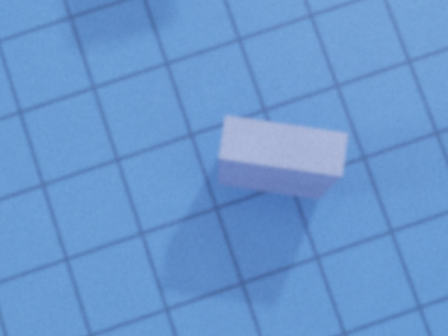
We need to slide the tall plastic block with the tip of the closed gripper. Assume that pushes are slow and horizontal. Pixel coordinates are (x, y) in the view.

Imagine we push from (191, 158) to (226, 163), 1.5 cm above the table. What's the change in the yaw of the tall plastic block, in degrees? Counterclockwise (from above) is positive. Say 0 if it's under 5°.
0
